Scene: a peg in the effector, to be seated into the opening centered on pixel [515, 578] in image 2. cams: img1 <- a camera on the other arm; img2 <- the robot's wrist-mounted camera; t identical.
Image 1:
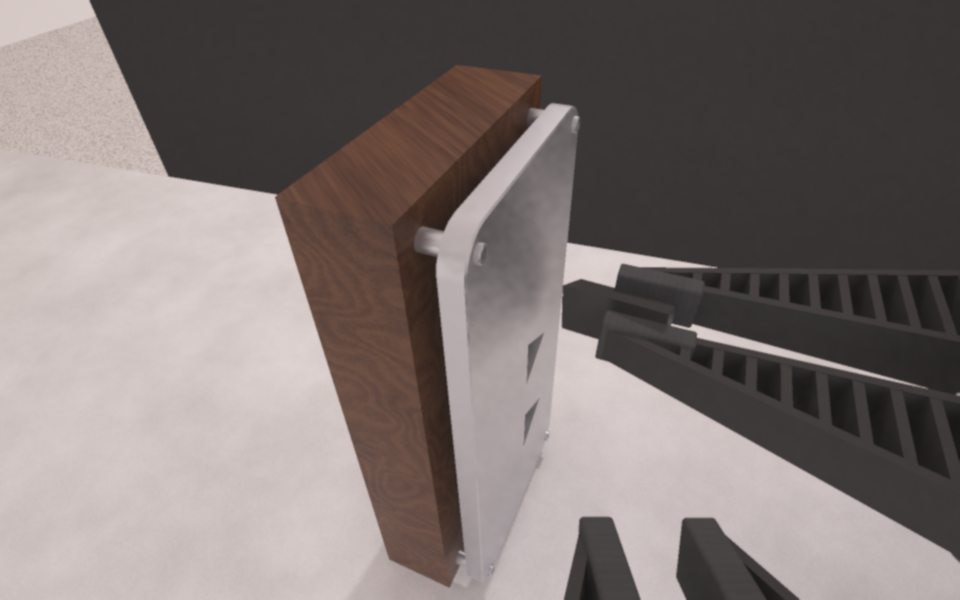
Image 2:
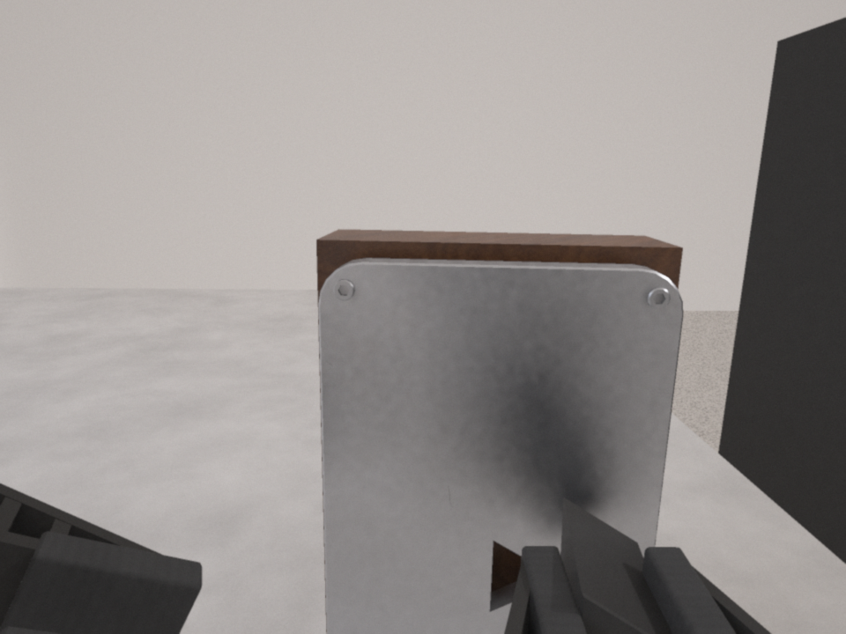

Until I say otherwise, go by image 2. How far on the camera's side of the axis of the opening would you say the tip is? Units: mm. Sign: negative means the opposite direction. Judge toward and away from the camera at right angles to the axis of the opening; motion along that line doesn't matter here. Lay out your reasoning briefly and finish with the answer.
Image 2: tip at (586, 537), opening at (515, 578)
Image 1: tip at (567, 297), opening at (533, 354)
Let g be the gap along the axis, d the offset away from image 2's camera, and s the offset to the right in image 2
s ≈ 16.5 mm
In image 2 it looks -6.1 mm out along the axis: 0.61 g + 0.79 d - 0.07 s = -6.1
In image 1 it looks 5.2 mm out along the axis: 0.98 g + 0.19 d + 0.09 s = 5.2
Solving: g = 5.9 mm, d = -10.8 mm
Answer: 10.8
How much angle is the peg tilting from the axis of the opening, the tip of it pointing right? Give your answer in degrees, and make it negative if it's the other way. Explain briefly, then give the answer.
Tip at (586, 537)
20 mm back along its center line: (601, 602)
If it were straight, that would be at (611, 607)
The difference has a component of 8.8 px left
At about 5.96 px/mm, that's 8.8 / 5.96 = 1.5 mm
Its tail end leans asin(1.5 / 20) = 4° that way, so its tip points right
Answer: 4
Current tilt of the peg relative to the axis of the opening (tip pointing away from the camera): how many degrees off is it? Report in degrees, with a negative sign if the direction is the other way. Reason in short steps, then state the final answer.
Tip at (586, 537)
20 mm back along its center line: (601, 602)
If it were straight, that would be at (611, 607)
The difference has a component of 6.9 px closer to the camera
At about 5.05 px/mm, that's 6.9 / 5.05 = 1.4 mm
Its tail end leans asin(1.4 / 20) = 4° that way, so its tip points farther from the camera
Answer: 4
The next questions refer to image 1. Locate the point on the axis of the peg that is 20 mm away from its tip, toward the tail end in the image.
(632, 315)
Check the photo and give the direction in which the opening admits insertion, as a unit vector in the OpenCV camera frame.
[-0.91, -0.25, 0.32]
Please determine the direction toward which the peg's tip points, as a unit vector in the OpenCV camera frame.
[-0.87, -0.27, 0.41]
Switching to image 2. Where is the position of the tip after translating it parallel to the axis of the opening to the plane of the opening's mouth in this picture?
(580, 520)
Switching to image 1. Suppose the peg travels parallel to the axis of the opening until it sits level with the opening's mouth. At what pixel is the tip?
(549, 292)
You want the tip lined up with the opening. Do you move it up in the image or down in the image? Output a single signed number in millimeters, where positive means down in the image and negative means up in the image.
19.7
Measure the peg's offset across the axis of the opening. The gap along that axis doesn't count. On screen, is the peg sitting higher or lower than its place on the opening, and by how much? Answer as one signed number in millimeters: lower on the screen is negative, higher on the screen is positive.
+19.7 mm
